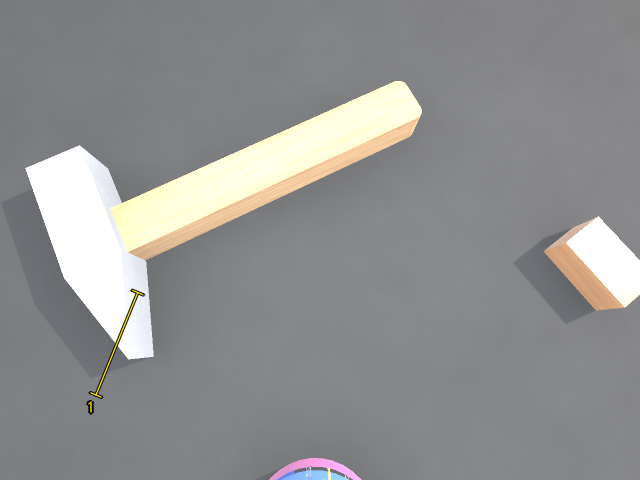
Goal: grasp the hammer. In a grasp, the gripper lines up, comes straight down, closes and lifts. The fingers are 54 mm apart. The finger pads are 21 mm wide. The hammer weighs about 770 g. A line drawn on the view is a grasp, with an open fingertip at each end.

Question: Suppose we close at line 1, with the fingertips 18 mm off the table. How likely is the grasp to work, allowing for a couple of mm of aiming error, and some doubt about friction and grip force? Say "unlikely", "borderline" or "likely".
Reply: unlikely
